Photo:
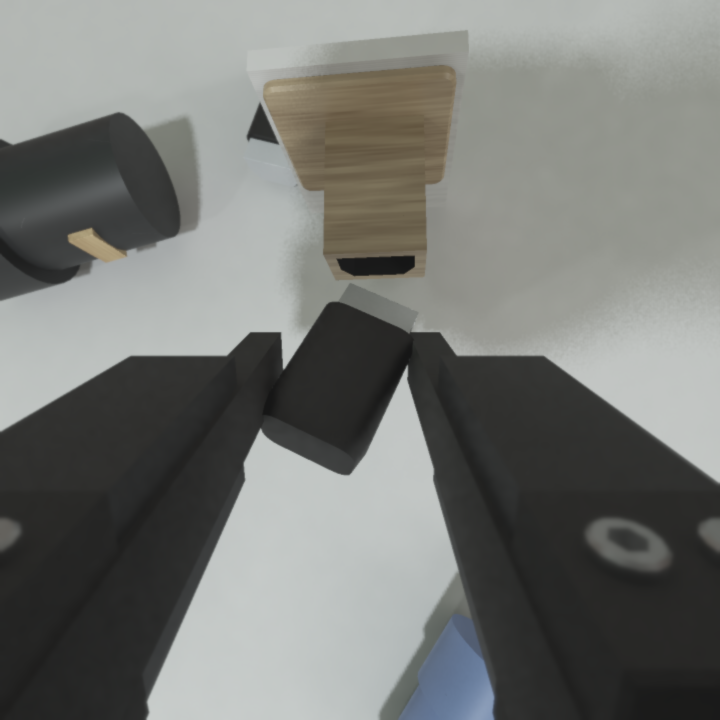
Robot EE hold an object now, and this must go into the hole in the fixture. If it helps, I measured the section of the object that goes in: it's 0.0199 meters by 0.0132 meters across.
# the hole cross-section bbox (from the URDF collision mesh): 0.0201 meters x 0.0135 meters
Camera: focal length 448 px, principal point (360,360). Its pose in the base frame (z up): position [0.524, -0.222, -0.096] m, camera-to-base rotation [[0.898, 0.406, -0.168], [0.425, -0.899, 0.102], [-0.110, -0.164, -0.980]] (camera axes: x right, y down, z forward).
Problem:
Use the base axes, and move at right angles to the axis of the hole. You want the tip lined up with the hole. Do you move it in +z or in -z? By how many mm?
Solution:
+z, 5 mm

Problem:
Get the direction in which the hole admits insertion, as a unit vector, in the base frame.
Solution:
[-0.43, 0.90, 0.00]

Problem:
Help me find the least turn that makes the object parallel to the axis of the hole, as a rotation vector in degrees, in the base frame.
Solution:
[24, 11, 22]

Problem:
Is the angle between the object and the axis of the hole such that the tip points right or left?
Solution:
right

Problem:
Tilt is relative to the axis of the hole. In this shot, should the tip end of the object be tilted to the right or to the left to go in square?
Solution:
It should be tilted to the left.

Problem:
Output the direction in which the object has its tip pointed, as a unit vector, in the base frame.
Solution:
[-0.03, 0.90, -0.44]

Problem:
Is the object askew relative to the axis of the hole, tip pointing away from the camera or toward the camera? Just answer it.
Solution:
away

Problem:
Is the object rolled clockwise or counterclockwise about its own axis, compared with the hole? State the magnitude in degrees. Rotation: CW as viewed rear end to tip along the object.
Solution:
clockwise, 9°

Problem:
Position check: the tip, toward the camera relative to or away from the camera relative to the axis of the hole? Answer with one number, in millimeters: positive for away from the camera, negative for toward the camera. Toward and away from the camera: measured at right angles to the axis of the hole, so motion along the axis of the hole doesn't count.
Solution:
5

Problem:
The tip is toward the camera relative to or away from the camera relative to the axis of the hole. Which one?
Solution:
away
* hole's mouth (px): (377,266)
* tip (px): (380,312)
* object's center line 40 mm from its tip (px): (313,433)
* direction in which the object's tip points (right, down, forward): [0.41, -0.75, 0.53]
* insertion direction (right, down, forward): [0.00, -0.99, 0.16]
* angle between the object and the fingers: 44°
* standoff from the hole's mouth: 11 mm
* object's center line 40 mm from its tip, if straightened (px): (381,460)
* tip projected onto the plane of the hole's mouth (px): (380,273)
